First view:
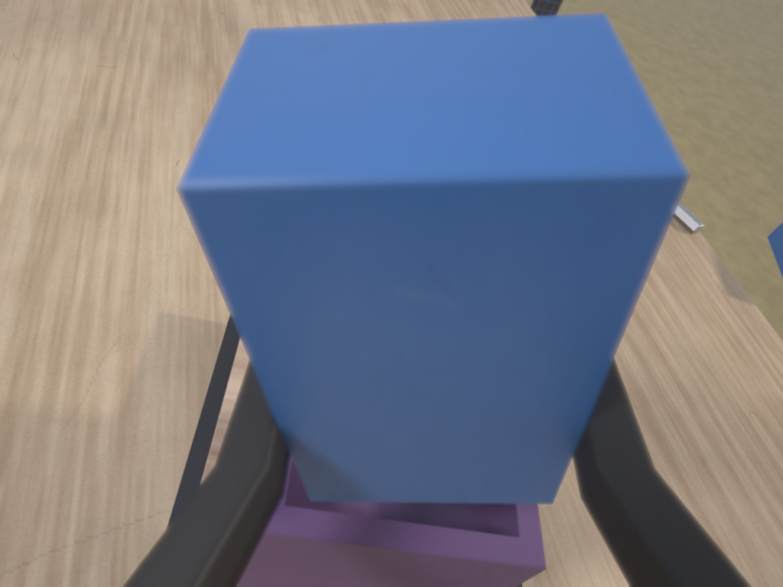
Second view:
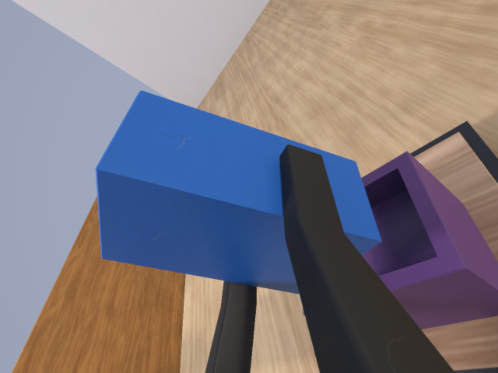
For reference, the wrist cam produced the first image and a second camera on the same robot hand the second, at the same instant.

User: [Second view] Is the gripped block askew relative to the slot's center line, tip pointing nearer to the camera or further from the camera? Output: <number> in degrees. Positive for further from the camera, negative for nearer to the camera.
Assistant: -12
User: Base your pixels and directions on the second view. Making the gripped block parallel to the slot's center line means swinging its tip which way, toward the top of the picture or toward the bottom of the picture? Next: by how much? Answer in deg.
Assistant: Down, 13°
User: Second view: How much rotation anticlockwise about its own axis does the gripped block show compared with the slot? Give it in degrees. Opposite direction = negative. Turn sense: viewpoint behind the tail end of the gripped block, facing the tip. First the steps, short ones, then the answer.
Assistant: Across its tip, its midline runs from (322, 199) to (336, 271)
Matched to the slot, that would run from (322, 199) to (336, 271)
So it's rolled about 0°
Answer: 0
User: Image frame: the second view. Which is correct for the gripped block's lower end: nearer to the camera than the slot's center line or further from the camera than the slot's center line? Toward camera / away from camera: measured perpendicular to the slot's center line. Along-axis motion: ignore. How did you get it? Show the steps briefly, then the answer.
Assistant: The second view: tip at (328, 231), slot at (353, 234)
The first view: tip at (428, 425), slot at (408, 437)
Let g be the gap along the axis, d the offset away from the second view's camera, and s the offset downward in the second view
s ≈ 3.5 mm
In the second view it looks 7.2 mm out along the axis: 0.64 g + 0.76 d - 0.02 s = 7.2
In the first view it looks 2.1 mm across the axis (right is positive): -0.94 d - 0.35 s = 2.1
Solving: g = 15.6 mm, d = -3.5 mm
Answer: Nearer
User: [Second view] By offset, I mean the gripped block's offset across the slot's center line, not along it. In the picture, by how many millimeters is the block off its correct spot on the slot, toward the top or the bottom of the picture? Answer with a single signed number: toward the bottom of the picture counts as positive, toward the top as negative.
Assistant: +3.5 mm
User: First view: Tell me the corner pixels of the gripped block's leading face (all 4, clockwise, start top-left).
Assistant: (330, 363), (527, 362), (548, 502), (313, 499)
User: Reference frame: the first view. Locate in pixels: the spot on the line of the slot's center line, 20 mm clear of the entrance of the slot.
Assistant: (437, 391)
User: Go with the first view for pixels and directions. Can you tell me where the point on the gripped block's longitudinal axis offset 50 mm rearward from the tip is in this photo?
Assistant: (426, 231)
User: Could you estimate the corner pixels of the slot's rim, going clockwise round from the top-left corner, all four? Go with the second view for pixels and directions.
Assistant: (302, 221), (397, 167), (437, 256), (311, 297)
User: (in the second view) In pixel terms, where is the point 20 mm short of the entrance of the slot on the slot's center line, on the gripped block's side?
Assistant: (318, 214)
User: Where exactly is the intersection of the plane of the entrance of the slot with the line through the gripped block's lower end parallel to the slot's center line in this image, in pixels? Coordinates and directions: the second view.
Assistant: (355, 246)
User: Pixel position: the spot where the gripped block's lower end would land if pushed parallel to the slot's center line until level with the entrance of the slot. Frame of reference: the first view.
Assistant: (406, 459)
